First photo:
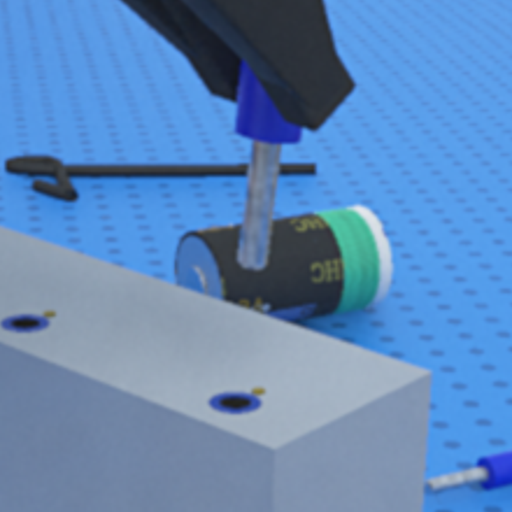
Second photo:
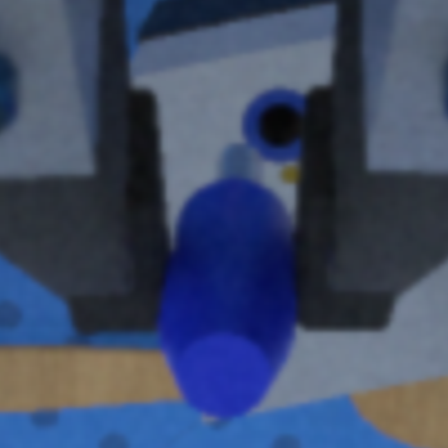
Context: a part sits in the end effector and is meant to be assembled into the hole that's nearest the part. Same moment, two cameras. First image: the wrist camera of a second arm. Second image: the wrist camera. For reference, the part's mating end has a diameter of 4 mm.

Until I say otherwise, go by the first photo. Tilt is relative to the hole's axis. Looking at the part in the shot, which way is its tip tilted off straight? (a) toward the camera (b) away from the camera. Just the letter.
a

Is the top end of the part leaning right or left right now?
Right

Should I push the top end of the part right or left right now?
Left

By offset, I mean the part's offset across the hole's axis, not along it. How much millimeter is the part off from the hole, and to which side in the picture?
2.2 mm to the right

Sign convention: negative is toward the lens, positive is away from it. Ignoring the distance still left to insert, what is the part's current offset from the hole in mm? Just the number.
-3.6

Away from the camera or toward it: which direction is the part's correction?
Away from the camera.

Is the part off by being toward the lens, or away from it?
Toward the lens, 3.6 mm.
